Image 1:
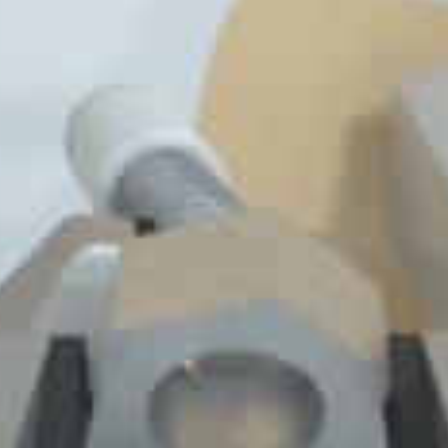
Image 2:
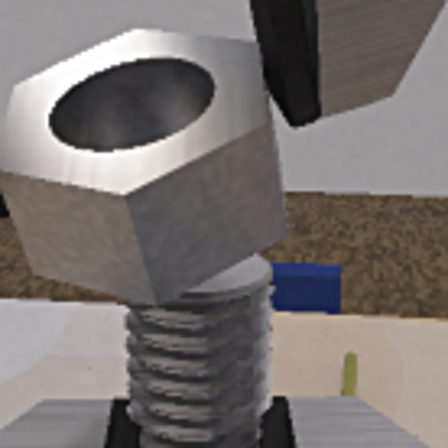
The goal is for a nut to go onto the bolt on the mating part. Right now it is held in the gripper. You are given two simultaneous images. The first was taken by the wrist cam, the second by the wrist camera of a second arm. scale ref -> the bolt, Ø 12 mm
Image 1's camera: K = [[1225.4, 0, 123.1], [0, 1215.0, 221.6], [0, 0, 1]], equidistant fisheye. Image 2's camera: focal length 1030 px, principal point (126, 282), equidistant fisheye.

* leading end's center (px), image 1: (235, 319)
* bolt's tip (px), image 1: (253, 323)
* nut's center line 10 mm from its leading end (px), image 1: (235, 413)
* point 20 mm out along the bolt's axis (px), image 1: (333, 436)
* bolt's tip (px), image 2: (197, 266)
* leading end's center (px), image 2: (161, 211)
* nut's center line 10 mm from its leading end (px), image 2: (131, 103)
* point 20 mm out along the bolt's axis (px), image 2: (192, 5)
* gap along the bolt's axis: 4 mm
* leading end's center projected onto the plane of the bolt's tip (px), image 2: (162, 259)
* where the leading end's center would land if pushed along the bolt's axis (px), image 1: (223, 300)

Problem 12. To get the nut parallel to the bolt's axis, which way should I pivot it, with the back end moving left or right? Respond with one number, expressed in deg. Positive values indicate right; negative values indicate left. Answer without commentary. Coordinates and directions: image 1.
12.7

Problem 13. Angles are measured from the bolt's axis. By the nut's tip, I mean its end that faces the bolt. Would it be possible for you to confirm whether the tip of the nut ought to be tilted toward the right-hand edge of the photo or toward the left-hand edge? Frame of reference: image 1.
It ought to be tilted toward the left-hand edge.

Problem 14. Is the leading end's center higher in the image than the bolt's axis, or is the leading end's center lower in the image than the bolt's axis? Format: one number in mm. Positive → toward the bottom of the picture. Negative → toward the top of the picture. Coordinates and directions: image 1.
-2

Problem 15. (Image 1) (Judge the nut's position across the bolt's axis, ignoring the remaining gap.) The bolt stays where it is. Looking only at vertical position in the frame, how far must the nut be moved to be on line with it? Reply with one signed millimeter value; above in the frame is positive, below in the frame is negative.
-2 mm

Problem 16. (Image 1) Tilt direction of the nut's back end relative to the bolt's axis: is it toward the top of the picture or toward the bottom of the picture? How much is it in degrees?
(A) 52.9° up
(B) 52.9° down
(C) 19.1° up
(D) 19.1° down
D

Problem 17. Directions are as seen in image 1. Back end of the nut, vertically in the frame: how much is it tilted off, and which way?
19.1°, down

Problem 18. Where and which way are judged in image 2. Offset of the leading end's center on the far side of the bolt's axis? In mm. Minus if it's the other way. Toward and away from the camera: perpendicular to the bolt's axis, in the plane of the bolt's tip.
2

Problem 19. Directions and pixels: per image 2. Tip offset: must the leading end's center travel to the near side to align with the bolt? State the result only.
yes
